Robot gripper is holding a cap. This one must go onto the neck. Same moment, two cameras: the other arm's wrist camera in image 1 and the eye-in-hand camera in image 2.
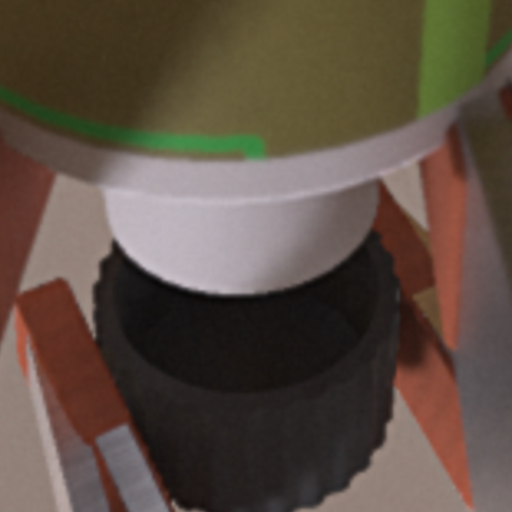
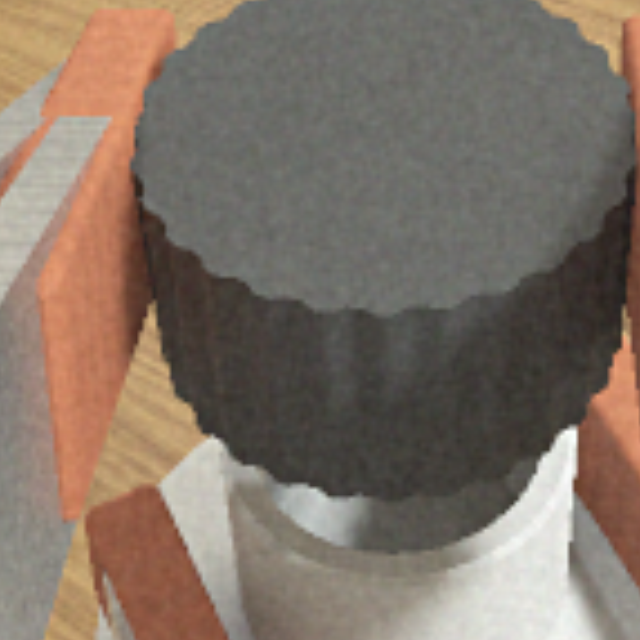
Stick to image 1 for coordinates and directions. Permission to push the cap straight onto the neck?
Yes. It's lined up and straight, so guide it straight on.
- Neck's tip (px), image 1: [242, 195]
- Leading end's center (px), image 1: [246, 285]
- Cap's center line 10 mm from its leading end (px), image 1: [249, 363]
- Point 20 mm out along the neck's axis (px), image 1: [249, 361]
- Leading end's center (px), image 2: [393, 310]
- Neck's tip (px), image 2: [399, 429]
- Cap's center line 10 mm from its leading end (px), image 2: [389, 182]
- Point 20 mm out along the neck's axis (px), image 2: [391, 190]
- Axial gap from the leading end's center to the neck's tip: 10.5 mm
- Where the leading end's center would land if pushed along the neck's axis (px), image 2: [397, 427]
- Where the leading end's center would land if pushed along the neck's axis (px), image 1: [243, 194]
